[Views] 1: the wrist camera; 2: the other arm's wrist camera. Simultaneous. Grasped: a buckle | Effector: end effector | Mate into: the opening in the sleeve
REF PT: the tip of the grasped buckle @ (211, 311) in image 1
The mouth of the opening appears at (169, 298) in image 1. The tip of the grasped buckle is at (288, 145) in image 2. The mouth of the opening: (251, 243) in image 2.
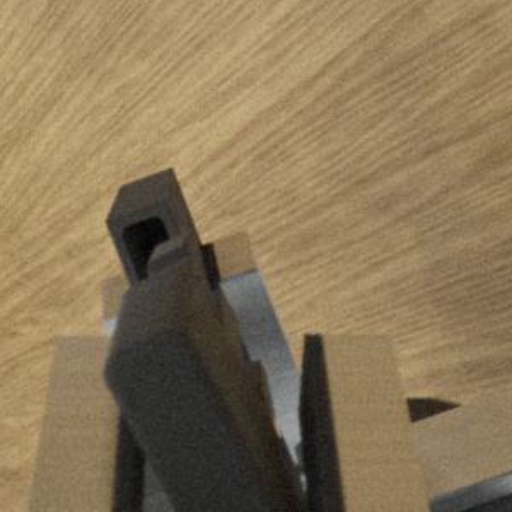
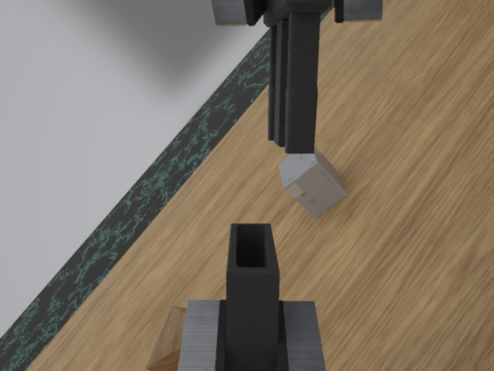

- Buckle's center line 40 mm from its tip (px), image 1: (214, 447)
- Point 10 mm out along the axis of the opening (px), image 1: (167, 319)
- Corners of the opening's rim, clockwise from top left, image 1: (118, 228), (160, 213), (219, 367), (178, 382)
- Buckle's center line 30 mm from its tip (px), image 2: (293, 3)
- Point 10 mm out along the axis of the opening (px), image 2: (252, 201)
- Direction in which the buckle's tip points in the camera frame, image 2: [-0.01, 0.97, 0.23]
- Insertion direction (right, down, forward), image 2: [-0.01, 0.97, 0.23]
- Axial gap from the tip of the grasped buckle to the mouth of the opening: 22.3 mm
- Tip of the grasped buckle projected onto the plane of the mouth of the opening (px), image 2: (285, 239)
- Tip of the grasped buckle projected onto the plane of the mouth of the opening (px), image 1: (210, 265)
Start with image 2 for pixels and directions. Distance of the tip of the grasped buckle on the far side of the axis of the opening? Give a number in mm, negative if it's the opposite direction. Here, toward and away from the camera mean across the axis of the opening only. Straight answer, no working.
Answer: 3.3
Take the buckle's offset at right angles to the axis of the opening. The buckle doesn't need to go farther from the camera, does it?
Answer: No, it doesn't.
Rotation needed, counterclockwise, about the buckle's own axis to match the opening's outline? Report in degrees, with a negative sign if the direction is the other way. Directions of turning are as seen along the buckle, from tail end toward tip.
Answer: -7
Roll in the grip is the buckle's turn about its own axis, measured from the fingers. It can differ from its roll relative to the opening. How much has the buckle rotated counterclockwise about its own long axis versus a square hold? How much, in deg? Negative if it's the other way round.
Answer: 27
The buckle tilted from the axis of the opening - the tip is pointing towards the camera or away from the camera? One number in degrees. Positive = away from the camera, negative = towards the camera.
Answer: 0
